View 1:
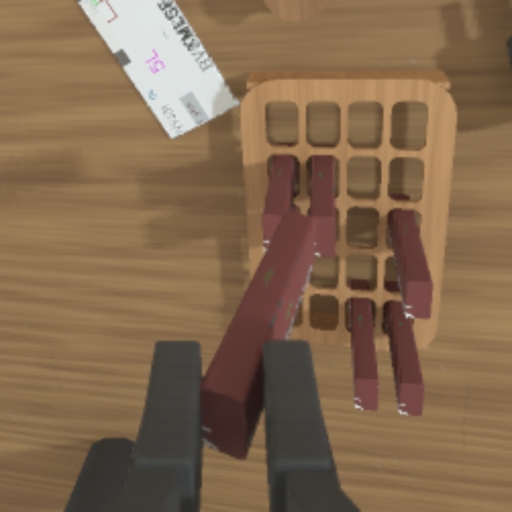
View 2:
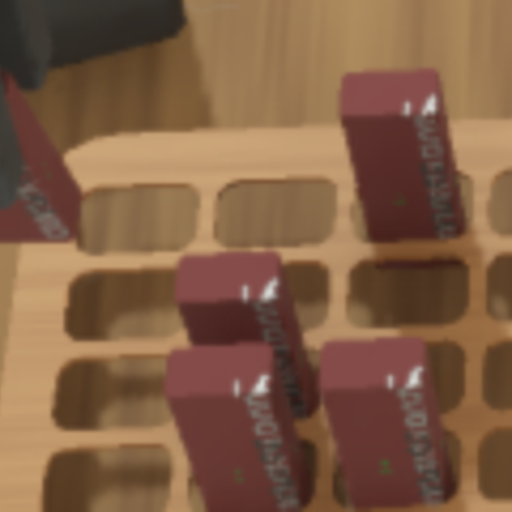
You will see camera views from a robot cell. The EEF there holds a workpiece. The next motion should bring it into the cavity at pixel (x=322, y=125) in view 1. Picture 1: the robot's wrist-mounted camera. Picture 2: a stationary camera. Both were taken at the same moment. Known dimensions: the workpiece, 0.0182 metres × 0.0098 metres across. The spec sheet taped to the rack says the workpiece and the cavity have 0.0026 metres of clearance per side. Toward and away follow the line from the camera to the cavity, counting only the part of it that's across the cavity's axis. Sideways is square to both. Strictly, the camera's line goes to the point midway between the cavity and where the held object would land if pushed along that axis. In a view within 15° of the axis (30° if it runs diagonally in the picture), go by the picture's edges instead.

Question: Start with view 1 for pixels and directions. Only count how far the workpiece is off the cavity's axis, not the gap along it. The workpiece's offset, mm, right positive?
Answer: -6.5 mm

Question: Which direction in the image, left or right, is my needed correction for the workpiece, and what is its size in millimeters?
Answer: Right, 6.5 mm

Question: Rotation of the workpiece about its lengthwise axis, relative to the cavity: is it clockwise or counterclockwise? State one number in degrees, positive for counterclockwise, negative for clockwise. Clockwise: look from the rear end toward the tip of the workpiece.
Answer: -2

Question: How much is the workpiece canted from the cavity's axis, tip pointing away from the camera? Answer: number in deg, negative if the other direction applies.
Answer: -1

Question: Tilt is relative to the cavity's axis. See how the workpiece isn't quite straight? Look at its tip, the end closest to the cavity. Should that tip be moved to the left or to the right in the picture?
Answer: Left

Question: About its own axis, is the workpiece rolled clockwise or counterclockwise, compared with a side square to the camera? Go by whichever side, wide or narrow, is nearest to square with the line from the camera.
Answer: Counterclockwise
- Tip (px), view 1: [299, 238]
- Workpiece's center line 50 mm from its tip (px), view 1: [242, 376]
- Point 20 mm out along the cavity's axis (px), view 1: [322, 146]
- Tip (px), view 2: [25, 214]
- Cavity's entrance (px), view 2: [117, 392]
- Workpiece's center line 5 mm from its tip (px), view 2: [20, 206]
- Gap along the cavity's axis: 82.8 mm
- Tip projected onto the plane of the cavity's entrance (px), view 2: [108, 424]
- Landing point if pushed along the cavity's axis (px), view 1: [308, 123]

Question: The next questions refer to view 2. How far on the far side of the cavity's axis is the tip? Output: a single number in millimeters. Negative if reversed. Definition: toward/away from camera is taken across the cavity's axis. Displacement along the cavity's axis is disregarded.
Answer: -5.5
